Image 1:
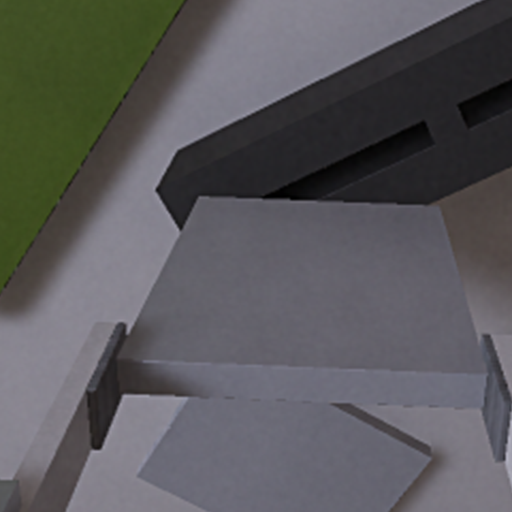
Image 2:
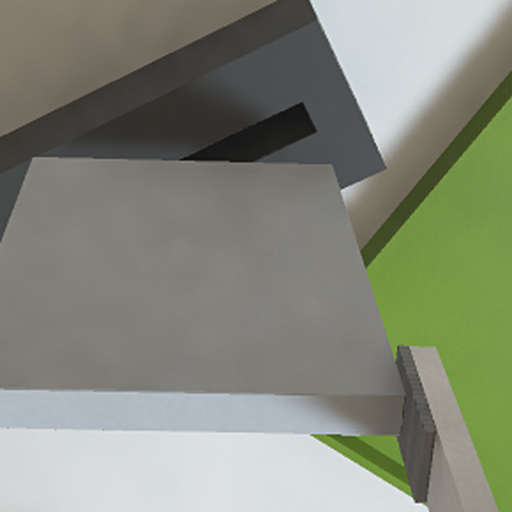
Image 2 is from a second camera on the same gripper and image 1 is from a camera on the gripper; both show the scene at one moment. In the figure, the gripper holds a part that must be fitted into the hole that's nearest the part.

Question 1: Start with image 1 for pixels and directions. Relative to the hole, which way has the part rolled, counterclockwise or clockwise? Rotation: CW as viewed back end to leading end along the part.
clockwise

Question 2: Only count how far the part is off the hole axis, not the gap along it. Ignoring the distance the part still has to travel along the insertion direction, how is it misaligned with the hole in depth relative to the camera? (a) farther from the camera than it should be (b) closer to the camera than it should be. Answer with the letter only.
a

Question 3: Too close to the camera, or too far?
Too far.

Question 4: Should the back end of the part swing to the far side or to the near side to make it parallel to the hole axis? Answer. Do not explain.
far side

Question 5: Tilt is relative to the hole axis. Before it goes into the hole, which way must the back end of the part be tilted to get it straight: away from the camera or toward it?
The back end must be tilted 1.7° away from the camera.

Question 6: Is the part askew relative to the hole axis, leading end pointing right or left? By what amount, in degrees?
right, 1.1 degrees

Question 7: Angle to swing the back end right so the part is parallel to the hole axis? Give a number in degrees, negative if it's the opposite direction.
1.1
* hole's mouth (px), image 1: [323, 182]
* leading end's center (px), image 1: [318, 213]
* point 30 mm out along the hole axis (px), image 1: [321, 228]
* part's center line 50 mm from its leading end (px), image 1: [309, 302]
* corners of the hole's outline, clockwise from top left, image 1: [214, 219], [424, 120], [435, 144], [228, 241]
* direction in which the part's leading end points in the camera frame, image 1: [0.02, -0.34, 0.94]
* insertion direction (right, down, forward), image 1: [0.00, -0.37, 0.93]
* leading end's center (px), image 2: [182, 175]
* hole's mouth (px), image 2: [179, 177]
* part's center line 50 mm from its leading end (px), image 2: [179, 299]
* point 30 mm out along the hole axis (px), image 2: [174, 236]
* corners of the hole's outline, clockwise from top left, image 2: [46, 222], [302, 102], [316, 131], [63, 249]
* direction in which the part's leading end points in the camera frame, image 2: [-0.02, -0.40, 0.92]
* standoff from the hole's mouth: 9.8 mm
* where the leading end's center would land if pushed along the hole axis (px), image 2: [184, 158]
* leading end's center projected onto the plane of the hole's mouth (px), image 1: [319, 198]
